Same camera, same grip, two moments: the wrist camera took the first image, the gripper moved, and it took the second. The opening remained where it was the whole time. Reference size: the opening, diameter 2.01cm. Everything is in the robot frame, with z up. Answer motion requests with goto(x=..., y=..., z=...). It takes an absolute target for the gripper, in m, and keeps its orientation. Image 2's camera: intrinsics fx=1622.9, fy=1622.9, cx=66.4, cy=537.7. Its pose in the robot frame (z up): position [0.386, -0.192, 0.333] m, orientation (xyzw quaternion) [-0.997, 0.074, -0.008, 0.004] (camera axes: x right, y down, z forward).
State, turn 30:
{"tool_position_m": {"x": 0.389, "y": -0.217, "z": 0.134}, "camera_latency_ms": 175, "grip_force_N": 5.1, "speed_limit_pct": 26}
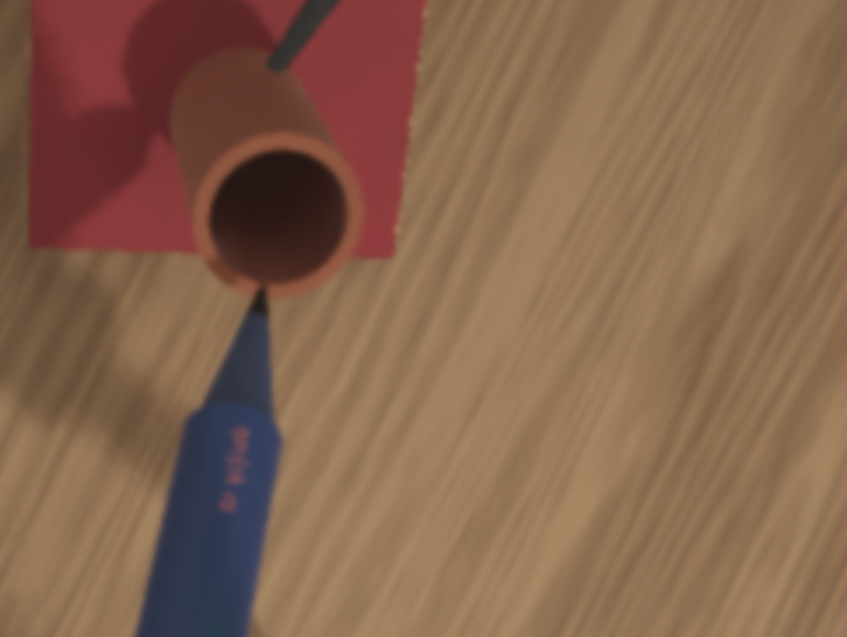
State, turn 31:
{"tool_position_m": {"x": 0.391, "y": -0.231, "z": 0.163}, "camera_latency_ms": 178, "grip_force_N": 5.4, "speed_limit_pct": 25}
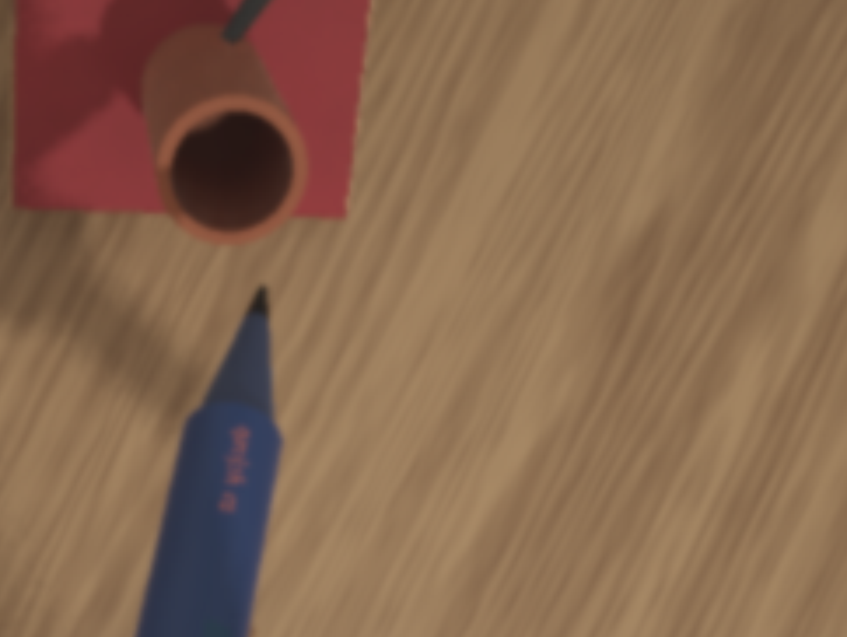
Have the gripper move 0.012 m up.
goto(x=0.391, y=-0.231, z=0.175)
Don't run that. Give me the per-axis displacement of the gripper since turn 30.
{"x": 0.002, "y": -0.014, "z": 0.029}
